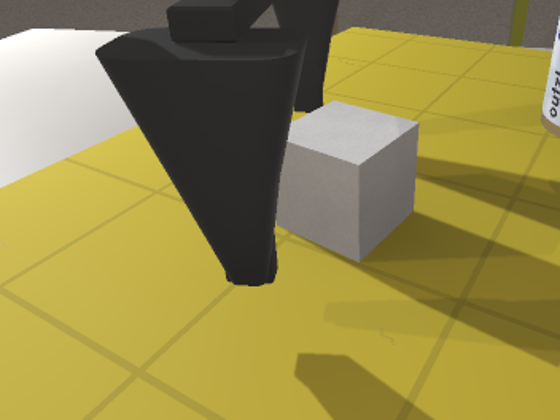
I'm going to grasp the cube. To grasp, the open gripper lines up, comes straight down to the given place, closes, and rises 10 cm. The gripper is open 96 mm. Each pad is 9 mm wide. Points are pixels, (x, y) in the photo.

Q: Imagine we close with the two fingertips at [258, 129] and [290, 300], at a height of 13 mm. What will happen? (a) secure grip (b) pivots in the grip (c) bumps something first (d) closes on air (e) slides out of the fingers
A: e
